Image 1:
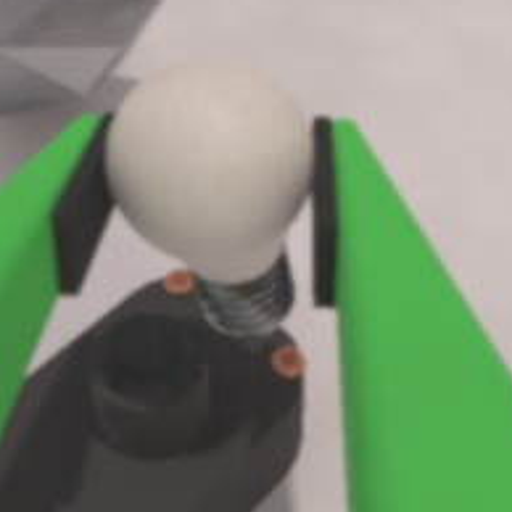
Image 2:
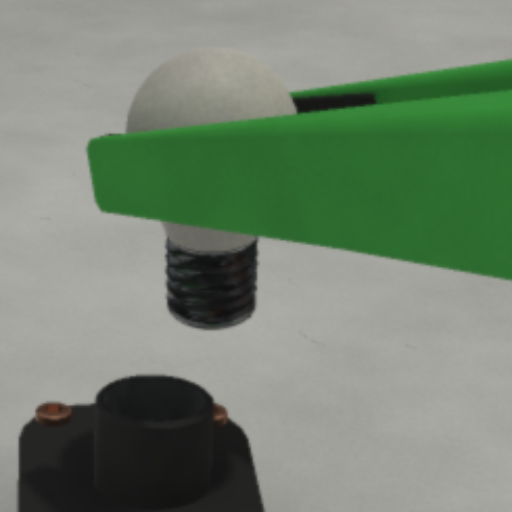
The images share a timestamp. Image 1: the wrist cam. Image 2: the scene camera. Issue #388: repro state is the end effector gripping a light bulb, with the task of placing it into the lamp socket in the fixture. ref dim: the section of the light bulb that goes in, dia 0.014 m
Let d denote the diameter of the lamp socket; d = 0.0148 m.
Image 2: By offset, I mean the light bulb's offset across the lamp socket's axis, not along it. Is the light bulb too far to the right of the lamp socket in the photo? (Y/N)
Y

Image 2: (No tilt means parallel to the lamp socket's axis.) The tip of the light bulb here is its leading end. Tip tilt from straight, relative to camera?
9.2° away from the camera.

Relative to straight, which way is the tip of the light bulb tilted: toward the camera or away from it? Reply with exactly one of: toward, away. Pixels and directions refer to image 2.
away

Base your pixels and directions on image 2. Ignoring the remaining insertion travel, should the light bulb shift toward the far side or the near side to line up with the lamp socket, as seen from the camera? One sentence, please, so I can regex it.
It should shift toward the near side.

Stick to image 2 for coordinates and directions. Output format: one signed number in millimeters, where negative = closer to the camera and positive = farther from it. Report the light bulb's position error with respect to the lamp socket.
13.7

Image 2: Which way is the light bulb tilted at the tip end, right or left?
Right
